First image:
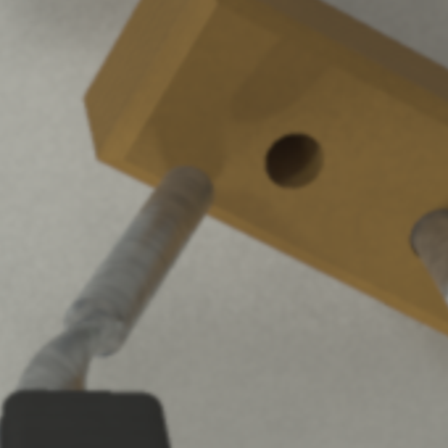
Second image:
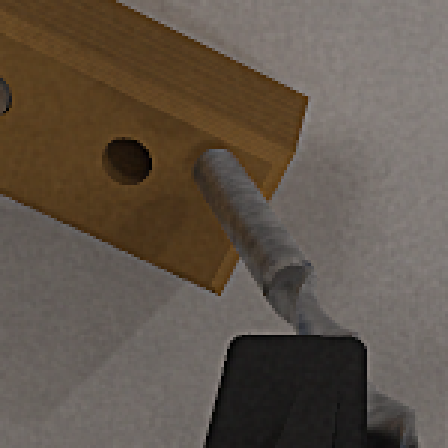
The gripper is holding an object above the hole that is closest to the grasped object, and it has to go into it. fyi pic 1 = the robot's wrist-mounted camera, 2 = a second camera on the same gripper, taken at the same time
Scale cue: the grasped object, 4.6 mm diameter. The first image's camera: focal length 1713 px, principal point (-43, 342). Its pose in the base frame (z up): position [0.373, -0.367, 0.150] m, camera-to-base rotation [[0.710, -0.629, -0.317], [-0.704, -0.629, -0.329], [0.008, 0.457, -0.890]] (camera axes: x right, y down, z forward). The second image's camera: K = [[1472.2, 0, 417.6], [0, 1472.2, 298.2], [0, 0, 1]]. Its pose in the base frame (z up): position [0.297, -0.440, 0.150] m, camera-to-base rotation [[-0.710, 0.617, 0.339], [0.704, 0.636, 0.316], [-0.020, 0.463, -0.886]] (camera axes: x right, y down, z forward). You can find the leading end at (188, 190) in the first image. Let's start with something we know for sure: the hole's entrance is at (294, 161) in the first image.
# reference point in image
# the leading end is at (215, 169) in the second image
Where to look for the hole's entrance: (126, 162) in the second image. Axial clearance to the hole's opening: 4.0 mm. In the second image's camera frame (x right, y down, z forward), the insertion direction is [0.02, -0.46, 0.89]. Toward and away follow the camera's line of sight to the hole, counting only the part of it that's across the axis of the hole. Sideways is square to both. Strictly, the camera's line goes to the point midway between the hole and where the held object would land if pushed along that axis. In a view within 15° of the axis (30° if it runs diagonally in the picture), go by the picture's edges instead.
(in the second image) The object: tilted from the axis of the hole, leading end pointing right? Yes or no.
no
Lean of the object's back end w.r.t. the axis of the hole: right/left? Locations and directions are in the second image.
right
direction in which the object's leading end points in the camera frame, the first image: [0.36, -0.44, 0.82]
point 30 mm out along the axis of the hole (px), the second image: (52, 306)
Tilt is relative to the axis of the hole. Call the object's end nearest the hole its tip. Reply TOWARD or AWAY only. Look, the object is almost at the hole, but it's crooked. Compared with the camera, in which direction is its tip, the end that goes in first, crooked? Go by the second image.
AWAY
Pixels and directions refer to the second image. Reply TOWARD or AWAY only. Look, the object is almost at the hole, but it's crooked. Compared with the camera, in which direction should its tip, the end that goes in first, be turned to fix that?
TOWARD
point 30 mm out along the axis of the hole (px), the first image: (375, 322)
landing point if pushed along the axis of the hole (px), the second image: (220, 153)
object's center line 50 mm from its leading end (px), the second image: (390, 434)
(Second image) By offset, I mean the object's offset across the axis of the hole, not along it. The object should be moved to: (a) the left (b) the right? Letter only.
a
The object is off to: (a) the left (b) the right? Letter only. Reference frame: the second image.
b
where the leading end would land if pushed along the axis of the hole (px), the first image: (182, 171)
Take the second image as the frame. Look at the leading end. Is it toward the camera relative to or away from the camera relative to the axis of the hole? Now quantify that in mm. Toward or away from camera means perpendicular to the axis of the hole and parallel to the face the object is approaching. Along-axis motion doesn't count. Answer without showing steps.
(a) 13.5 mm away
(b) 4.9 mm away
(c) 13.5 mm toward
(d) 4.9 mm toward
d
